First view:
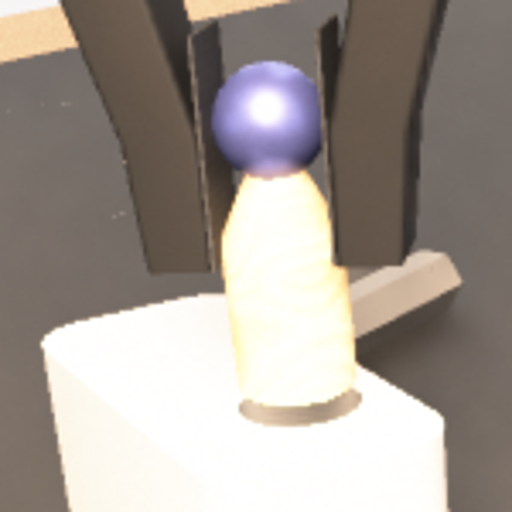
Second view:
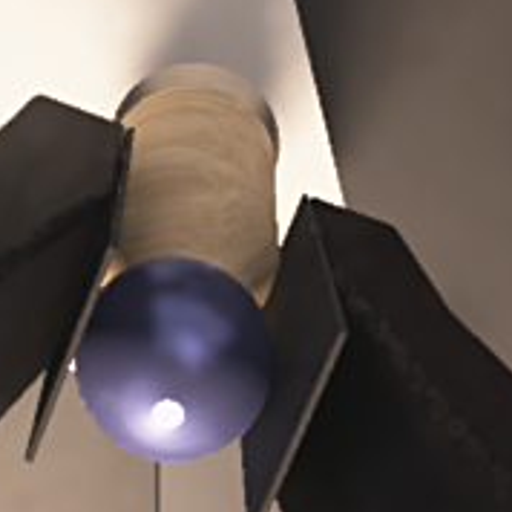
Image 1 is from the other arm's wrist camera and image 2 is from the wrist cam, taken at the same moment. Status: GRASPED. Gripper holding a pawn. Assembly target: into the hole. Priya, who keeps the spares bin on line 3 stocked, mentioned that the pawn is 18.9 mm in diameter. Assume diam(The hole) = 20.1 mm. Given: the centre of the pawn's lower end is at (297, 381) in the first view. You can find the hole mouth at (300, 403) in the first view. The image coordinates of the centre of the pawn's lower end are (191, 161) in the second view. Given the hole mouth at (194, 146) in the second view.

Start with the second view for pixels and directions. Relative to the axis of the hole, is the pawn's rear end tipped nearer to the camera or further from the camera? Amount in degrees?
further, 4°

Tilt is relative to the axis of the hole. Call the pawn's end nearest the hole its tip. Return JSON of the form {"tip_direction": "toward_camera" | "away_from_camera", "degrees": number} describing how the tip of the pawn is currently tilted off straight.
{"tip_direction": "toward_camera", "degrees": 4}
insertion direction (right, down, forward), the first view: [0.07, 0.88, 0.46]
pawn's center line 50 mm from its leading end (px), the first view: (263, 66)
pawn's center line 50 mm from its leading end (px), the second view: (168, 412)

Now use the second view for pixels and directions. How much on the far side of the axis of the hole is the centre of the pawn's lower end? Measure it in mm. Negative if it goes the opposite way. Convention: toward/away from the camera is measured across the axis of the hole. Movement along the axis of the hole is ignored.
0.6
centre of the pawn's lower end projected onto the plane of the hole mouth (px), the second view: (192, 150)

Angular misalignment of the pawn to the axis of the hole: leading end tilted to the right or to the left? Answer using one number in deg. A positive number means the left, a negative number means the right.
-1

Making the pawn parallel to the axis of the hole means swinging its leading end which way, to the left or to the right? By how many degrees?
left, 1°
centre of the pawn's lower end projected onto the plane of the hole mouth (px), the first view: (299, 404)
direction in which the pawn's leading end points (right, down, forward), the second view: [0.05, -0.34, 0.94]
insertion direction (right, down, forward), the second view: [0.03, -0.27, 0.96]
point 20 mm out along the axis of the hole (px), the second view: (191, 209)

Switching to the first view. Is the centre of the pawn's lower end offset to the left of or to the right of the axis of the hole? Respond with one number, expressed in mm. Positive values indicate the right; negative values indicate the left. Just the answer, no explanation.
-0.1

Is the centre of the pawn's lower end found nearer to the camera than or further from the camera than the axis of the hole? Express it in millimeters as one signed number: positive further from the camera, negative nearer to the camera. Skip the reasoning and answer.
-0.6

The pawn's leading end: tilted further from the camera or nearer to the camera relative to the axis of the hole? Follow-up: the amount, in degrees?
further, 4°
